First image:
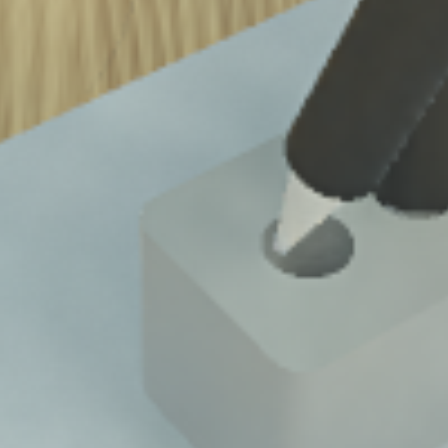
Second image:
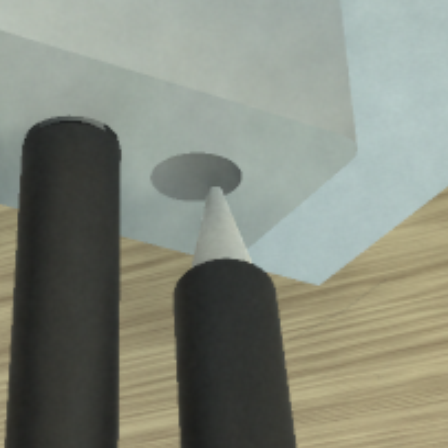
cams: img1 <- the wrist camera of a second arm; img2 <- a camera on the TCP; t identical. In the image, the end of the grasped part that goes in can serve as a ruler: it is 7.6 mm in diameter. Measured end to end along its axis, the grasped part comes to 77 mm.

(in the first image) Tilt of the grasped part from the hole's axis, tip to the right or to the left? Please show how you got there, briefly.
Tip at (280, 247)
30 mm back along its center line: (384, 72)
If it were straight, that would be at (295, 25)
The difference has a component of 92.0 px to the right
At about 10.64 px/mm, that's 92.0 / 10.64 = 8.6 mm
Its back end leans asin(8.6 / 30) = 17° that way, so its tip points to the left
=> Left

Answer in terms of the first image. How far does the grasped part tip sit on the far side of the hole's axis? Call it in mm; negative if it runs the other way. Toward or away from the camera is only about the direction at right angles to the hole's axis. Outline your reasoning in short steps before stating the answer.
The first image: tip at (280, 247), hole at (308, 244)
The second image: tip at (215, 191), hole at (196, 177)
Let g be the gap along the axis, d the offset away from the first image's camera, and s the offset to the right in the first image
s ≈ -2.9 mm
In the first image it looks -0.6 mm out along the axis: 0.7 g + 0.72 d + 0.01 s = -0.6
In the second image it looks 2.0 mm across the axis (right is positive): -0.95 d - 0.32 s = 2.0
Solving: g = 0.3 mm, d = -1.1 mm
=> -1.1

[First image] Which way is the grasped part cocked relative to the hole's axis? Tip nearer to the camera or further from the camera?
Further

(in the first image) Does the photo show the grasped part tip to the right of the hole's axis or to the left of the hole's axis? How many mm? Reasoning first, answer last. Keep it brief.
Tip at (280, 247), hole at (308, 244)
Gap along the axis ≈ 0.4 mm
Pushed straight in, it lands at (280, 249)
Its miss has a component of 27.0 px to the left
Scale that way ≈ 9.37 px/mm
Offset = 27.0 / 9.37 = 2.9 mm
=> 2.9 mm left
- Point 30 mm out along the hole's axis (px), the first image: (325, 23)
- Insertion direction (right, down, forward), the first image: [-0.06, 0.63, 0.77]
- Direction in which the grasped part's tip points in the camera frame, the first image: [-0.34, 0.48, 0.81]
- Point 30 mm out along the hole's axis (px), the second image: (204, 442)
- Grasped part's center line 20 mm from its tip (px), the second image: (226, 322)
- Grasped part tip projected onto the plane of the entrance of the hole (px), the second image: (214, 188)

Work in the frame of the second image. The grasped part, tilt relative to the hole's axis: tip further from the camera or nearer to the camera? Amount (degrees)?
18 degrees further

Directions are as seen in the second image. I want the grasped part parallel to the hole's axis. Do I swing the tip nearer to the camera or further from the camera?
Nearer

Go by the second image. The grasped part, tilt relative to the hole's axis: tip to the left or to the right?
Left

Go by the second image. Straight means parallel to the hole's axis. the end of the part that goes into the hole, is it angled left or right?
left
